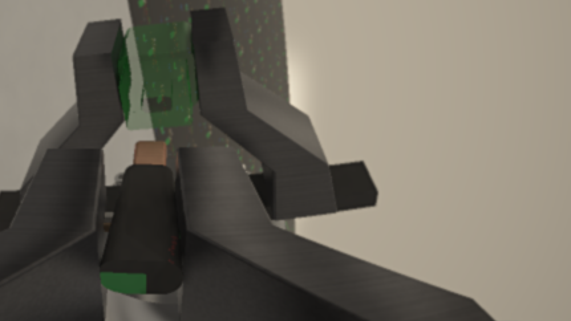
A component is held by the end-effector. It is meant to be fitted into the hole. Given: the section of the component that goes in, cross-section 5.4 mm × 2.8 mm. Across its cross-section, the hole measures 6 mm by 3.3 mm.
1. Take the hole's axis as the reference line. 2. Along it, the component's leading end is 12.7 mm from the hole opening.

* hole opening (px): (156, 105)
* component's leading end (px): (150, 147)
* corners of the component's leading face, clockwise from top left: (134, 140), (166, 140), (166, 154), (135, 153)
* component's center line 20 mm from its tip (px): (144, 224)
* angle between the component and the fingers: 4.0 degrees
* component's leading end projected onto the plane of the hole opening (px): (154, 110)

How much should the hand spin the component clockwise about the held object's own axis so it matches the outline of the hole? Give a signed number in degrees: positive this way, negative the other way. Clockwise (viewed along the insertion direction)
-7.7

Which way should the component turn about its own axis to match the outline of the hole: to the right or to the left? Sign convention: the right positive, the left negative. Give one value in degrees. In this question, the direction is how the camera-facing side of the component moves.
-7.7

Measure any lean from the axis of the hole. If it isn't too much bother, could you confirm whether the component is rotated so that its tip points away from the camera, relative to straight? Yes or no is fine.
Yes

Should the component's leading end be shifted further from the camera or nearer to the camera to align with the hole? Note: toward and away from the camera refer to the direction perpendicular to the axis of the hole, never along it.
nearer

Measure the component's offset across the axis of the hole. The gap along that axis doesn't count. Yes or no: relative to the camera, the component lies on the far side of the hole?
Yes
